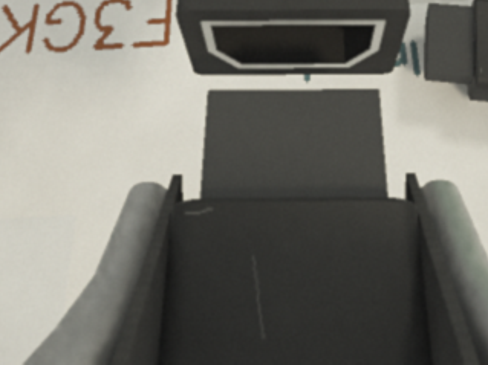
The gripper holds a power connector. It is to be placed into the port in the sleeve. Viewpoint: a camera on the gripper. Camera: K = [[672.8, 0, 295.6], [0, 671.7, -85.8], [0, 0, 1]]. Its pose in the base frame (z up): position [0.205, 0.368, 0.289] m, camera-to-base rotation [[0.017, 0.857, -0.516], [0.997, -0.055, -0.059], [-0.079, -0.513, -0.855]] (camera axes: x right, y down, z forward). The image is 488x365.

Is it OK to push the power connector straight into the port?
Yes. It's lined up and straight, so slide it straight in.
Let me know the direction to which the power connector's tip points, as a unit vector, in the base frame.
[-1.00, 0.00, -0.07]
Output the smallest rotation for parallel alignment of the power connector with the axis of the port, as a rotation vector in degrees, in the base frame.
[0, 0, 0]
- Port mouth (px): (293, 45)
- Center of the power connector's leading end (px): (293, 106)
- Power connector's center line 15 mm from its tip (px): (294, 222)
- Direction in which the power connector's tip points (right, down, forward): [-0.01, -0.82, 0.57]
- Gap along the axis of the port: 9.2 mm
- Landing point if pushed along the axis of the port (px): (293, 45)
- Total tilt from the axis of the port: 0°
